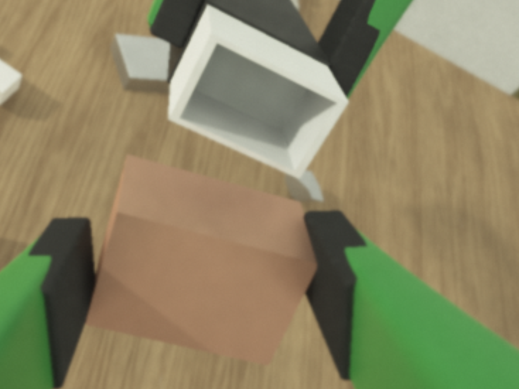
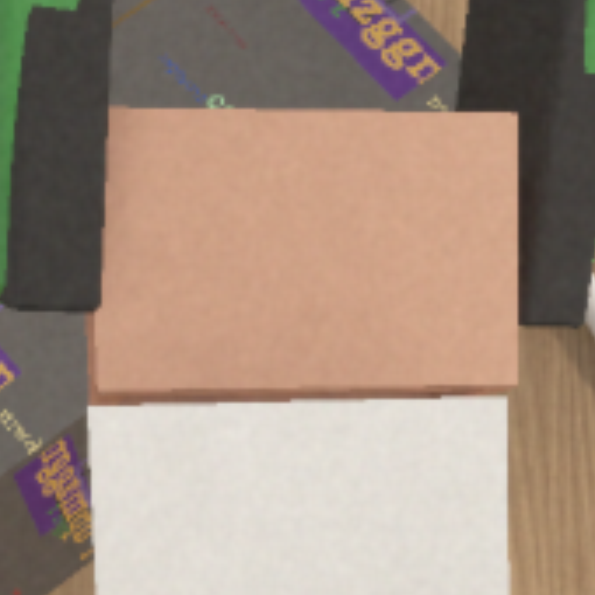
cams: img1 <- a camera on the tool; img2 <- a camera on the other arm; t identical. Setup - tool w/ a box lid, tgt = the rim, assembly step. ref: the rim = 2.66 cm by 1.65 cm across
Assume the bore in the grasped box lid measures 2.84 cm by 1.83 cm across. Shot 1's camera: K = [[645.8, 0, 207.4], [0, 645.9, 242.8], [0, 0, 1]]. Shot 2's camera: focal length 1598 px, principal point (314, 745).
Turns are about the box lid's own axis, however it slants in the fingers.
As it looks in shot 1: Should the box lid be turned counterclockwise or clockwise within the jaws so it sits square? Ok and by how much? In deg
19 degrees counterclockwise

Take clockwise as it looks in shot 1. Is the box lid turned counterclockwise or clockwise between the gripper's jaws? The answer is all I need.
Clockwise

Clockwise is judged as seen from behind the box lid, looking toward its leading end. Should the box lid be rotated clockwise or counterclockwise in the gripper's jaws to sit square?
Counterclockwise
